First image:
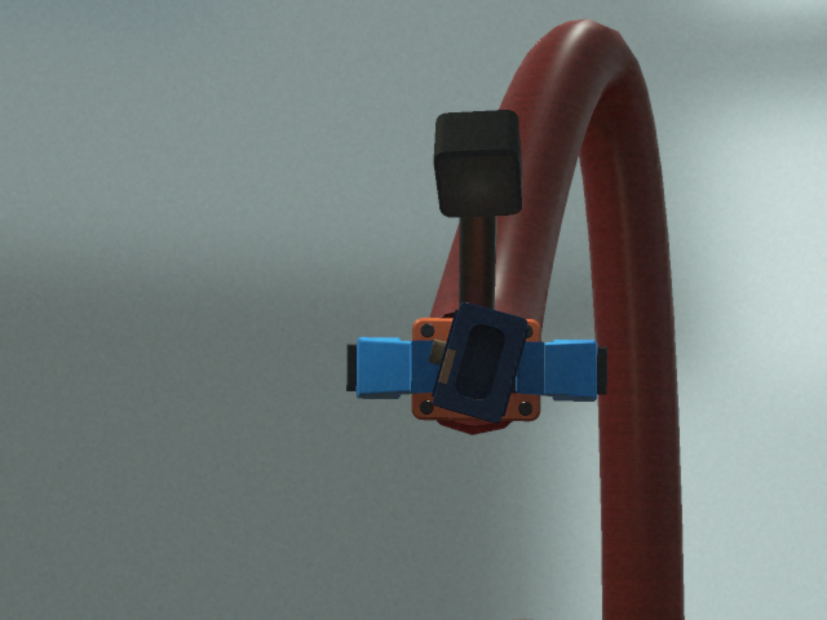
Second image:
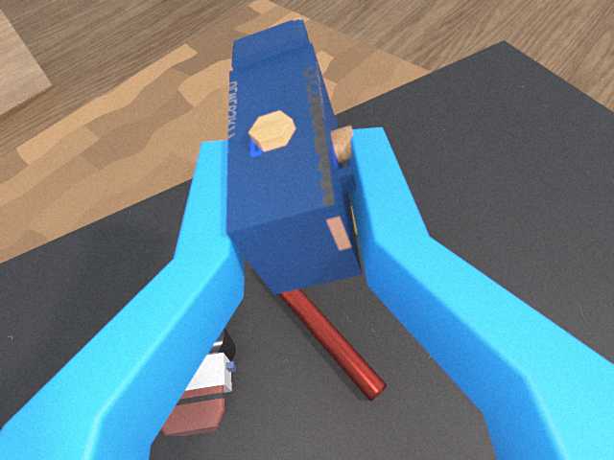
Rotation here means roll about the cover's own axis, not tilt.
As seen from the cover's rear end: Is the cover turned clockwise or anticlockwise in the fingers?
anticlockwise
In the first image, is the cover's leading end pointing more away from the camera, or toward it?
toward
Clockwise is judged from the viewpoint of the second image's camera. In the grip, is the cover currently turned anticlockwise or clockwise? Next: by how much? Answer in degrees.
15° anticlockwise
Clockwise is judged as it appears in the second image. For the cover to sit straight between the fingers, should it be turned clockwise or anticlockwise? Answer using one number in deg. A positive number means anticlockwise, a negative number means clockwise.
-15
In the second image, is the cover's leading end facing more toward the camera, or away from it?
away
